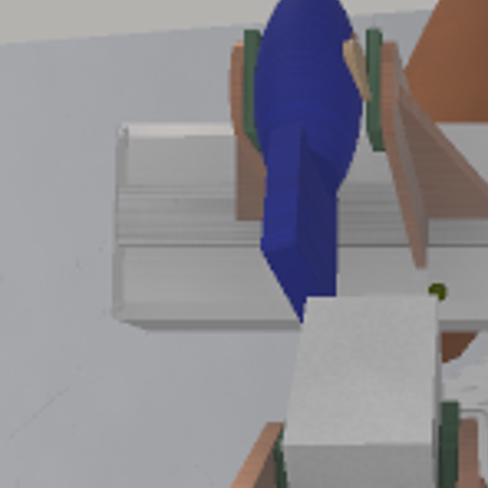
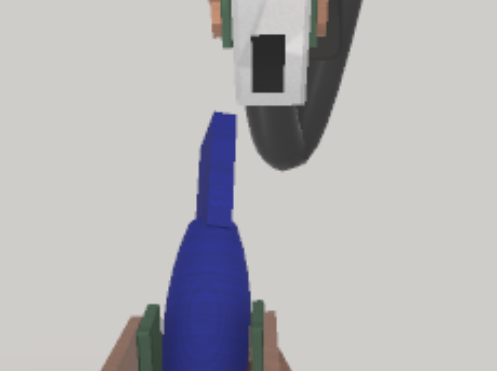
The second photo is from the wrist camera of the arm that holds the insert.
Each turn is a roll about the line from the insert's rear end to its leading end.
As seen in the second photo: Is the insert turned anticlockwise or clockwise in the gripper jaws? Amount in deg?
clockwise, 15°
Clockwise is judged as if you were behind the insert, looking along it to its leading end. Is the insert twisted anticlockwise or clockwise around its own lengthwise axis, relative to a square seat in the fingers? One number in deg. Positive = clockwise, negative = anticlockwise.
+15
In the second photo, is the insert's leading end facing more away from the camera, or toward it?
away
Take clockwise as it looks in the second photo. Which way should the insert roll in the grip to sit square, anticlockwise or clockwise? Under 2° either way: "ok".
anticlockwise
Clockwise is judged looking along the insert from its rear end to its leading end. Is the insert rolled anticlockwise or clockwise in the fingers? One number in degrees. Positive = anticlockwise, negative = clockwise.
-15
